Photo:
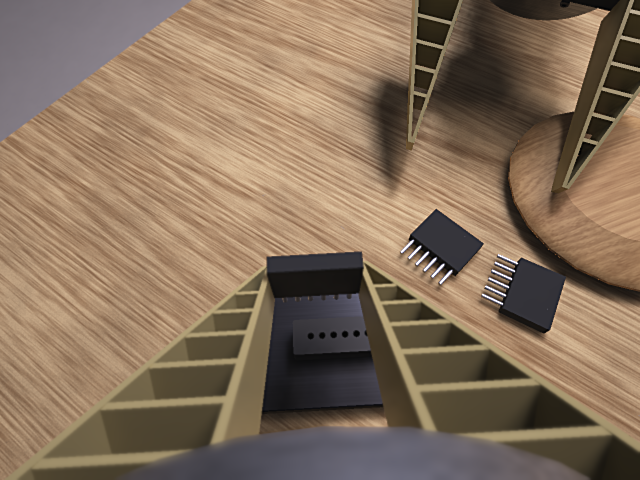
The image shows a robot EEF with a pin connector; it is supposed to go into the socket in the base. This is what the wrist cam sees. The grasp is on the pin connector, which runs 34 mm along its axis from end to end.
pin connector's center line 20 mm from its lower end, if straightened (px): [316, 278]
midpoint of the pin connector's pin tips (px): [317, 298]
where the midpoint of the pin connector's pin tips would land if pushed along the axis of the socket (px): [318, 318]
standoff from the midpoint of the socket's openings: 25.7 mm
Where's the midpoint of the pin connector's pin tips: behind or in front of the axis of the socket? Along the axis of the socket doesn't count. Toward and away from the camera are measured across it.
behind
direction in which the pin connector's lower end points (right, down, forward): [0.02, 0.48, 0.88]
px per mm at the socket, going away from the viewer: 2.2
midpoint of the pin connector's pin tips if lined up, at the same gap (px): [341, 316]
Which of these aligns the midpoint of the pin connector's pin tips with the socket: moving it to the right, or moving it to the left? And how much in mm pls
9.6 mm right
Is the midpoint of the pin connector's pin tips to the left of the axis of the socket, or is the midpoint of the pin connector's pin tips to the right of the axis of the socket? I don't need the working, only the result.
left
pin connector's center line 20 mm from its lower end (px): [315, 278]
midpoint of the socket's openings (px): [339, 334]
